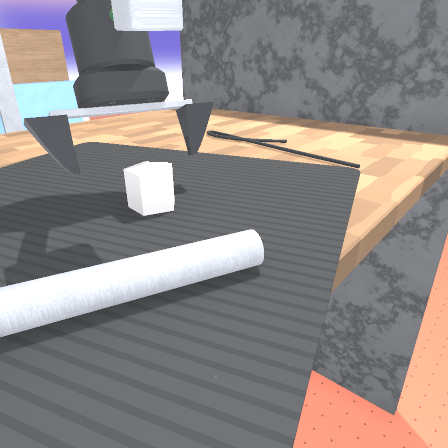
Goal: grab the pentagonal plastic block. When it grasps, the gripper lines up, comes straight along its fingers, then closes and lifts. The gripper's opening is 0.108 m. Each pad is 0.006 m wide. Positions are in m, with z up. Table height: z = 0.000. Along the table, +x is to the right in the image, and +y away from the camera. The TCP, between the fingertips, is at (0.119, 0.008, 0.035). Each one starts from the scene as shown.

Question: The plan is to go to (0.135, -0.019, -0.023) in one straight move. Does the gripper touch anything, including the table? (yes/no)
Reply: yes

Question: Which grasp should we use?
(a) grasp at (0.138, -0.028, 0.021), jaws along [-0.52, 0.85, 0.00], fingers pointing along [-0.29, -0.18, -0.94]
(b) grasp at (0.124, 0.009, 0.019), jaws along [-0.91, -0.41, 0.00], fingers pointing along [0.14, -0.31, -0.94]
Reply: (a)

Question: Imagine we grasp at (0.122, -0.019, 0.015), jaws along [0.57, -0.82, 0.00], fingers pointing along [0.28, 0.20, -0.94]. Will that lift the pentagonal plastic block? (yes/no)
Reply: yes

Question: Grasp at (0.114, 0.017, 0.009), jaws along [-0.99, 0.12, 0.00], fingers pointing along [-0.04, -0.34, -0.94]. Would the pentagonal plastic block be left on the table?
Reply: Yes.

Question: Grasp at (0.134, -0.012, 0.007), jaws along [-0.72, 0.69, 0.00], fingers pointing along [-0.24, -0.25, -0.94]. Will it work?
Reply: Yes

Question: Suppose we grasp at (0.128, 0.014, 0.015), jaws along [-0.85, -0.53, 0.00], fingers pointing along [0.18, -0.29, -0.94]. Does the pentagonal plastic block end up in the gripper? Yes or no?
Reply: No

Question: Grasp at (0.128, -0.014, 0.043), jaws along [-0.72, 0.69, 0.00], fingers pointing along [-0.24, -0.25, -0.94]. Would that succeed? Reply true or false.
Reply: false

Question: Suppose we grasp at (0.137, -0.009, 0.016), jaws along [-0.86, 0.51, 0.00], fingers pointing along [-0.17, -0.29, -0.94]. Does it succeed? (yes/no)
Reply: yes

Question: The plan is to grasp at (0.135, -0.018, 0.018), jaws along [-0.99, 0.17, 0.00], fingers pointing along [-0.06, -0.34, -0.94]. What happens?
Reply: It's held firmly, and lifts cleanly.
